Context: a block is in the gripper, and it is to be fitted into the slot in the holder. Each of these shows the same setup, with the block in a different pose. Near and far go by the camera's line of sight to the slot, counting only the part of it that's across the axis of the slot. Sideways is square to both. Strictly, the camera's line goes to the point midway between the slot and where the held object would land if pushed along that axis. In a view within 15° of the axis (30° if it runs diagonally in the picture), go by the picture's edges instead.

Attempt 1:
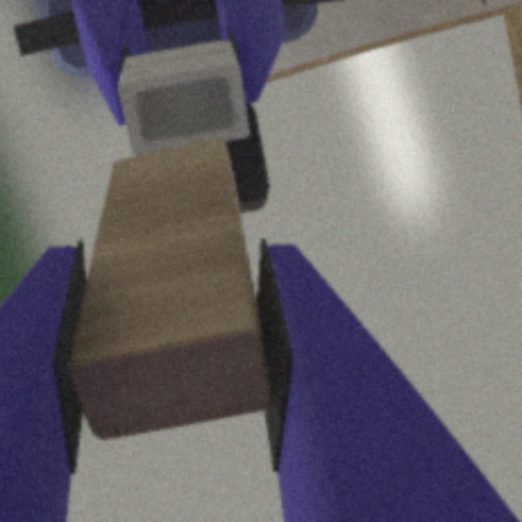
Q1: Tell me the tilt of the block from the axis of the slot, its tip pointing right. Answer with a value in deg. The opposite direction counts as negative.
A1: 1
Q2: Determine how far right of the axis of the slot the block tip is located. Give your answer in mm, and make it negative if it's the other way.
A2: -2
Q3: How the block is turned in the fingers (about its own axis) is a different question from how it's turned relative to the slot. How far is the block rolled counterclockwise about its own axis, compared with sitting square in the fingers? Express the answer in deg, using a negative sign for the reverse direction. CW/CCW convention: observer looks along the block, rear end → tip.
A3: 14
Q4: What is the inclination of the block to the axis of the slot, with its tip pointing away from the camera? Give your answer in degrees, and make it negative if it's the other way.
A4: 3
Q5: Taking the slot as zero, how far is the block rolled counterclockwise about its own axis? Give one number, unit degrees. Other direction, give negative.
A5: 3
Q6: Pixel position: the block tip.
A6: (174, 176)
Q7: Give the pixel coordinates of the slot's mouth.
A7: (184, 110)
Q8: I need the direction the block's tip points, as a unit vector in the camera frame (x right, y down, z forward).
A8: [-0.02, -0.56, 0.83]
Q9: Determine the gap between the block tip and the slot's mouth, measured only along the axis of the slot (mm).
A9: 35 mm

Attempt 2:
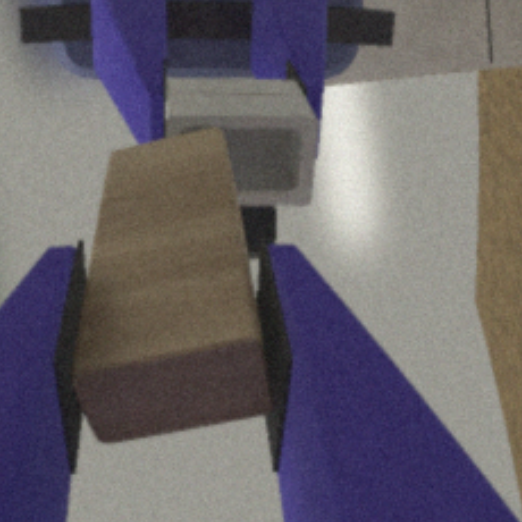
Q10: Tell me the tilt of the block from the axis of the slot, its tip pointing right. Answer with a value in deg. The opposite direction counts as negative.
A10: 0
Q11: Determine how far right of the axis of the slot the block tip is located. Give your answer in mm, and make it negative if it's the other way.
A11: -12
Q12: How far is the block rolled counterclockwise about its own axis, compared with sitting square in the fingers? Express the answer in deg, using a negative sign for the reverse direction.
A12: 14
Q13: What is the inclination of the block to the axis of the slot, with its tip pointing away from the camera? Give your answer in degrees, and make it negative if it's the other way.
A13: 0
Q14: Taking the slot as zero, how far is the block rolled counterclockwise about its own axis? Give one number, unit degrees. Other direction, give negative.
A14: 14
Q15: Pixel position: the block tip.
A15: (171, 166)
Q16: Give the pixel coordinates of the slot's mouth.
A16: (241, 161)
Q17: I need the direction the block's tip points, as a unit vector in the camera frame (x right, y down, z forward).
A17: [-0.03, -0.60, 0.80]
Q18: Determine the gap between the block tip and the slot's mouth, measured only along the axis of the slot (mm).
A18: 2 mm

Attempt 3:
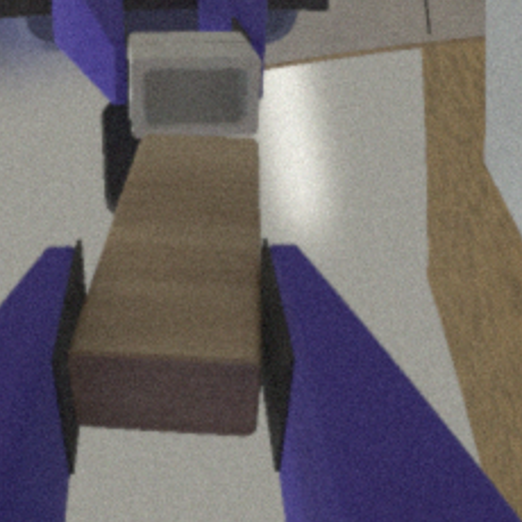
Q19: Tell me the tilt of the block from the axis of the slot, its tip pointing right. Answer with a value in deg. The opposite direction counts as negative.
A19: 10
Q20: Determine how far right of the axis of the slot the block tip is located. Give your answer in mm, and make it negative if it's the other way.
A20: -3
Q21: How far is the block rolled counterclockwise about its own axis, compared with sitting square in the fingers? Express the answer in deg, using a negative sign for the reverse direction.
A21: 0
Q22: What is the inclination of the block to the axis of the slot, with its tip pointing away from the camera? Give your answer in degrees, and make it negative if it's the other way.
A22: 3
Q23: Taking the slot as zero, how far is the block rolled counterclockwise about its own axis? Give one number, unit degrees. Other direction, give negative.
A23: 0
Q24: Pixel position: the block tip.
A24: (199, 164)
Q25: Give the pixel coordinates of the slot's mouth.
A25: (196, 97)
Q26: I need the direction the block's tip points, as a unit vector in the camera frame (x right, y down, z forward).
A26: [0.07, -0.61, 0.79]
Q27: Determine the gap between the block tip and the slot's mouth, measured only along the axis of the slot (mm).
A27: 27 mm

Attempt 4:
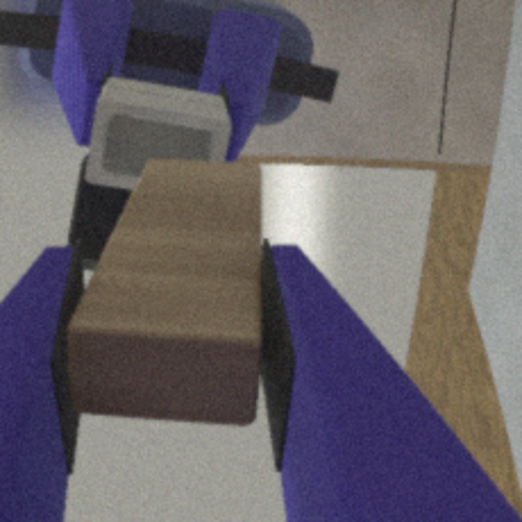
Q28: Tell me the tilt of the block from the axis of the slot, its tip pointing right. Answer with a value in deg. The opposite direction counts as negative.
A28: 6
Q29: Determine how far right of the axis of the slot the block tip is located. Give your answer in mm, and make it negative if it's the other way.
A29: 8
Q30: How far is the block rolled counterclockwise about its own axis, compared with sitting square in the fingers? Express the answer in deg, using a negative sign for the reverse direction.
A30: -1
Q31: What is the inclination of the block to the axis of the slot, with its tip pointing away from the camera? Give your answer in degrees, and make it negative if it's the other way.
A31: 1
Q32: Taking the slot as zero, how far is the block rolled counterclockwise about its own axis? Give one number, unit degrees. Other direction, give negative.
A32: 10
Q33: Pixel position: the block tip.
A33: (203, 189)
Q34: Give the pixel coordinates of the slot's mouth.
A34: (157, 152)
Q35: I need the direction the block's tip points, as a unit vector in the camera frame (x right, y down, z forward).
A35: [0.08, -0.51, 0.86]
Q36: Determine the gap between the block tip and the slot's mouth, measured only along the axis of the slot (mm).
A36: 16 mm

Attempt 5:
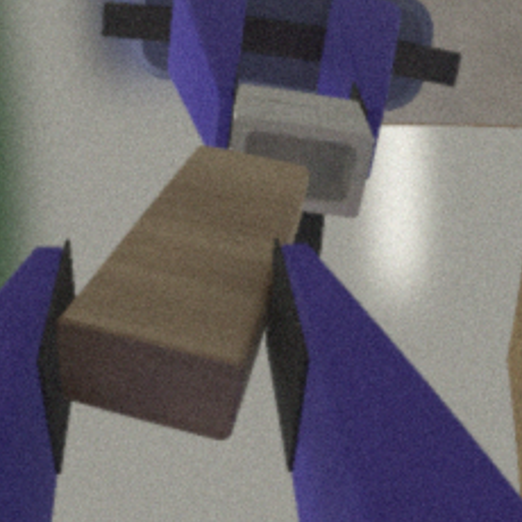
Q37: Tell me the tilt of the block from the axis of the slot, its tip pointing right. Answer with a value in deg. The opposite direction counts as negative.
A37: 9
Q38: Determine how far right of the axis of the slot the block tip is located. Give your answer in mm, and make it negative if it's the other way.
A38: -9
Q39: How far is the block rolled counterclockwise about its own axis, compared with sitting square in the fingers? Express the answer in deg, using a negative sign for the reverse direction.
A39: -6
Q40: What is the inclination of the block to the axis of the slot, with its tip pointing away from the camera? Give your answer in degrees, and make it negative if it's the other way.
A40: 3
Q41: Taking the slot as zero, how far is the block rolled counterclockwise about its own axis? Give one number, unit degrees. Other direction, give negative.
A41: -1
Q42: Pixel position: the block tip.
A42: (248, 183)
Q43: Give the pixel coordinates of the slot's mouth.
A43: (298, 168)
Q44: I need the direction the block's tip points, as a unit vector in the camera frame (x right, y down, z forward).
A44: [0.25, -0.53, 0.81]
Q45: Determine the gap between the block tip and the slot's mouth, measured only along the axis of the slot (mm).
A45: 11 mm

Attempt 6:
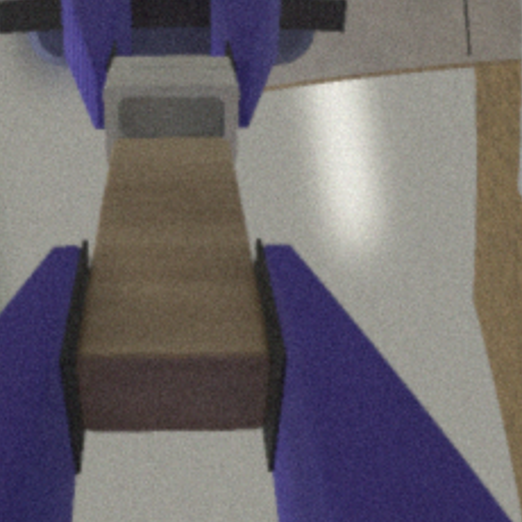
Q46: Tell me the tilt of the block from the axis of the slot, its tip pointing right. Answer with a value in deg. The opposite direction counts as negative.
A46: 0
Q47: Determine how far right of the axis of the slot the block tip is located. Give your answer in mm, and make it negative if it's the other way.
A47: 0
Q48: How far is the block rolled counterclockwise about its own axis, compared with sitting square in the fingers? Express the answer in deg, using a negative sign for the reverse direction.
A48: 0
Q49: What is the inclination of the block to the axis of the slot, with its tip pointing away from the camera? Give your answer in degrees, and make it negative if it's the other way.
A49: 0
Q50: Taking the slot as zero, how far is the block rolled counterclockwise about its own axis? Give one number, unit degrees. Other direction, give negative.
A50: 0
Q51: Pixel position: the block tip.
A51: (171, 166)
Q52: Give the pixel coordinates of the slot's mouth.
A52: (171, 126)
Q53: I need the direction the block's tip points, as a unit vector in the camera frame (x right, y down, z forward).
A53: [-0.03, -0.60, 0.80]
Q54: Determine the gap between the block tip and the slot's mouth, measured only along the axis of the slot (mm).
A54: 20 mm

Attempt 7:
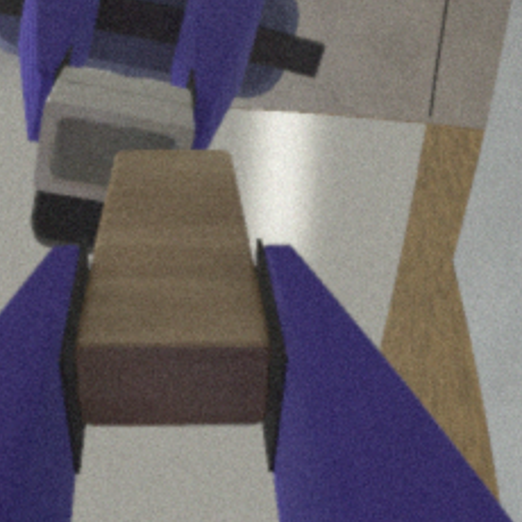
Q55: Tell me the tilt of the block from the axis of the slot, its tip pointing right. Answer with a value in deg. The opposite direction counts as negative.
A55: 1
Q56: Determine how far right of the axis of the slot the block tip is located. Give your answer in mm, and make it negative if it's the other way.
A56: 11
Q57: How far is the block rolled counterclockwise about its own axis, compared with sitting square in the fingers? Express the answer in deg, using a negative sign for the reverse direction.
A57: 0
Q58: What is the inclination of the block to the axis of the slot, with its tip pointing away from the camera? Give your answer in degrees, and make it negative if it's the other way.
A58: 3
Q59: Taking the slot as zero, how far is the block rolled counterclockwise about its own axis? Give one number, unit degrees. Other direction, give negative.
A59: 13
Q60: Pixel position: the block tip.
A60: (173, 178)
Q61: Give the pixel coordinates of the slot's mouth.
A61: (111, 158)
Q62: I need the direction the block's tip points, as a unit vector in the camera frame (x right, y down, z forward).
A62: [-0.02, -0.55, 0.83]
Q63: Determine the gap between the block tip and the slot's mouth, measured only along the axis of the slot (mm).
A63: 3 mm

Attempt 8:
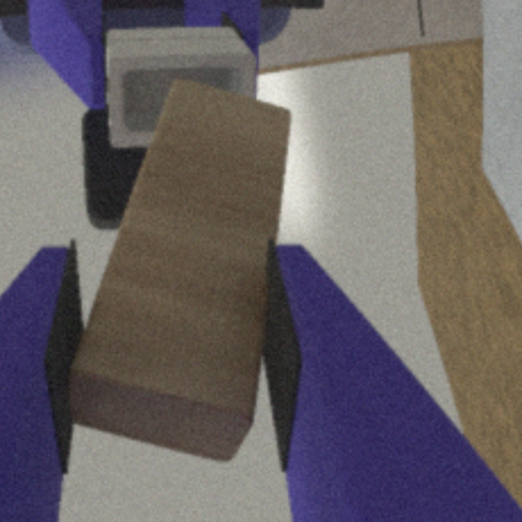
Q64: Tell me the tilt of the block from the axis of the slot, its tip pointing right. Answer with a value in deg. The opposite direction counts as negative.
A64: 20
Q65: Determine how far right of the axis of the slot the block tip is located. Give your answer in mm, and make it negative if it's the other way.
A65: 6
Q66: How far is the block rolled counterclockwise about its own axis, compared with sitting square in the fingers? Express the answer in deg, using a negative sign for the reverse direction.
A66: -11
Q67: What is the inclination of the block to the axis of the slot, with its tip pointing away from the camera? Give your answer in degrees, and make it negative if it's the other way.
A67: -7
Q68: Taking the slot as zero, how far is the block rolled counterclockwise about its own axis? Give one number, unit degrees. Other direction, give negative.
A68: -12
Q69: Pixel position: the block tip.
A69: (226, 118)
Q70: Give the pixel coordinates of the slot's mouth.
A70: (182, 100)
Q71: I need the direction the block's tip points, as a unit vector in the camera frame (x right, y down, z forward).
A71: [0.16, -0.76, 0.63]
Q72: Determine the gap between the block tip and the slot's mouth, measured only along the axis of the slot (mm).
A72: 12 mm
